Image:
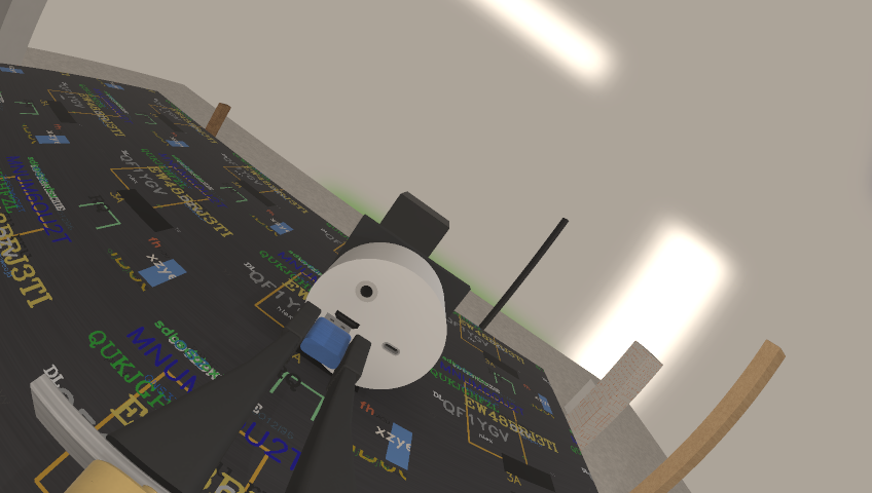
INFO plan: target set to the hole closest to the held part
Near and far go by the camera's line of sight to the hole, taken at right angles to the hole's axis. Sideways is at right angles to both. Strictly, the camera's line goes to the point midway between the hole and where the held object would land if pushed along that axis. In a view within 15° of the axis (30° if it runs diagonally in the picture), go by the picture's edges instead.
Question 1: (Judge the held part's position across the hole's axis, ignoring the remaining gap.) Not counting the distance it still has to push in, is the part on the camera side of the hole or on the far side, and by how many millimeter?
On the camera side, 2.9 mm.
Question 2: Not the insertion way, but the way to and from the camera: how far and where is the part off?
2.9 mm too close to the camera
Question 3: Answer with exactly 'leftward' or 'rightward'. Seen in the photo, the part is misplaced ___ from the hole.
leftward
